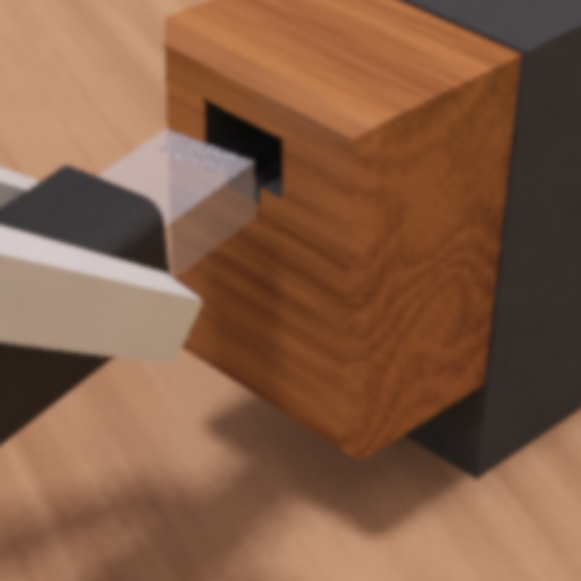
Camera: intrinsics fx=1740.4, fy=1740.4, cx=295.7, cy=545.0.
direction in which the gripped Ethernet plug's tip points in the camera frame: [0.60, -0.57, 0.56]
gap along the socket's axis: 4 mm
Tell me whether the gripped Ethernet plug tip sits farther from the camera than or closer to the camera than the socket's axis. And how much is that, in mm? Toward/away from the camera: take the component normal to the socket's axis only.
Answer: 1 mm farther
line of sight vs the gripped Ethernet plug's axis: 50.3°
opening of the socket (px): [242, 148]
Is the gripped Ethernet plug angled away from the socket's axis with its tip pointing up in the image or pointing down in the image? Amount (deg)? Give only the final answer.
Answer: 8.0° up
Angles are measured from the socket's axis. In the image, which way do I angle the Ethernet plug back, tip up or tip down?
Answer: Tip down
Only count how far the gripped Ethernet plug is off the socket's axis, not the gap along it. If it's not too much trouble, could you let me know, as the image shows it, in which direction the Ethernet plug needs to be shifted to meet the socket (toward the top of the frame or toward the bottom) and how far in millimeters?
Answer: Toward the top of the frame, 1 mm
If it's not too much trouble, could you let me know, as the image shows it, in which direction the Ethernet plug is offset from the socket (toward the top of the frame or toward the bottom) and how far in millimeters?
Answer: Toward the bottom of the frame, 1 mm
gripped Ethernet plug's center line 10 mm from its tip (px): [151, 216]
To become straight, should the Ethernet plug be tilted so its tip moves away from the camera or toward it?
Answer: It should be tilted so its tip moves toward the camera.
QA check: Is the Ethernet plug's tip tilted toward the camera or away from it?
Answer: The tip is tilted 4.4° away from the camera.
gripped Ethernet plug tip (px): [212, 171]
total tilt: 9.1°
